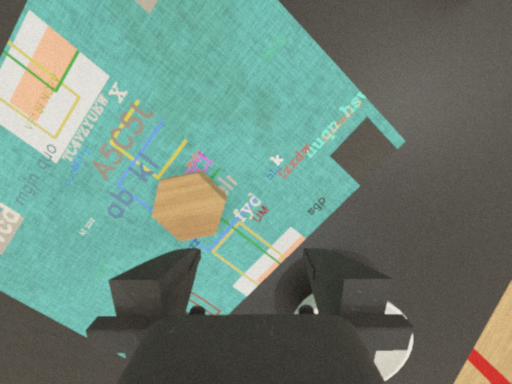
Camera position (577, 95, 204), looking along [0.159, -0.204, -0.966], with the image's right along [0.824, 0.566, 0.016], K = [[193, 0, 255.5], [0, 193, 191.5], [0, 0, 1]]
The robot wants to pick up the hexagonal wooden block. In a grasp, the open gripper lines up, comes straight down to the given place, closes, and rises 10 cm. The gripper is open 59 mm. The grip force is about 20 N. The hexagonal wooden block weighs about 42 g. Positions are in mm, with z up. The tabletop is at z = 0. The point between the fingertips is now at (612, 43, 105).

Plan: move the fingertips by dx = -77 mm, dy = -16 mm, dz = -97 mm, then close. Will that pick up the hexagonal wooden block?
No.

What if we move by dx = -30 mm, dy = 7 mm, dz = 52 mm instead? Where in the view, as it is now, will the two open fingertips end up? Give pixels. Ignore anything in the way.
(73, 286) and (281, 285)

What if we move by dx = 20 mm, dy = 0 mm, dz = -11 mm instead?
(233, 258) and (323, 258)

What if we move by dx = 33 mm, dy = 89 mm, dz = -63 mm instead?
(310, 150) and (380, 151)

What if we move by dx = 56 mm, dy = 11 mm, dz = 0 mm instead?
(290, 285) and (385, 284)
